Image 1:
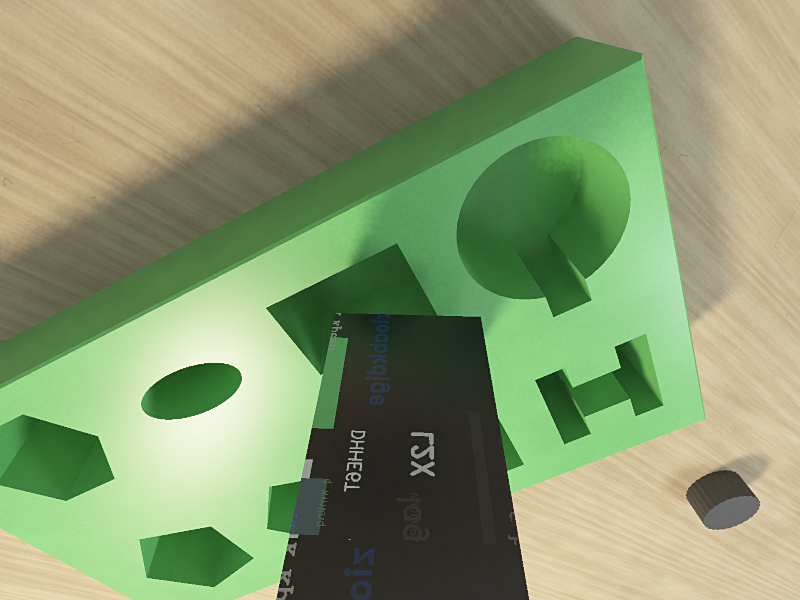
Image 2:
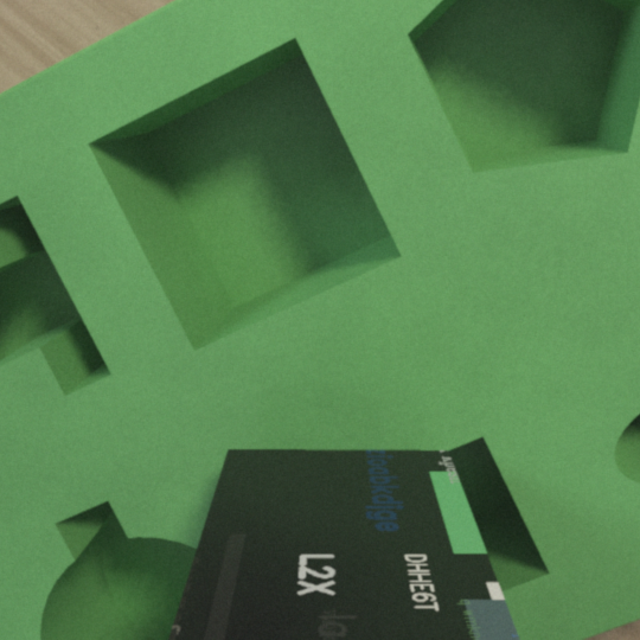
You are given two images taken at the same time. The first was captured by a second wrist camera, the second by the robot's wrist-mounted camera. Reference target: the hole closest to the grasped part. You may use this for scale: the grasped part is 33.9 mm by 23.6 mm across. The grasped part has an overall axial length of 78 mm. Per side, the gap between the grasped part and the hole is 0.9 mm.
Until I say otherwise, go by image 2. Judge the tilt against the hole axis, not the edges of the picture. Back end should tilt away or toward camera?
away
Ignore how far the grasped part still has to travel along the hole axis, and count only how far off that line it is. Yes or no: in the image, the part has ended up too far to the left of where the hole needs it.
Yes
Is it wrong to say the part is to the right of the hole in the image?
Yes
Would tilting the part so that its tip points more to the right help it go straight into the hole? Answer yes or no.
yes
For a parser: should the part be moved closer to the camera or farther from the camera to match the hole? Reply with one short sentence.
It should be moved farther from the camera.
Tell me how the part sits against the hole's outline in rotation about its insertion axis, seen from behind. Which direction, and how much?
Clockwise, 27 degrees
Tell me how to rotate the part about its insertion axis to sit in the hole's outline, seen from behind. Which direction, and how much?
Counterclockwise, 27 degrees
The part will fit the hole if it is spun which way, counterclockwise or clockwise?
counterclockwise
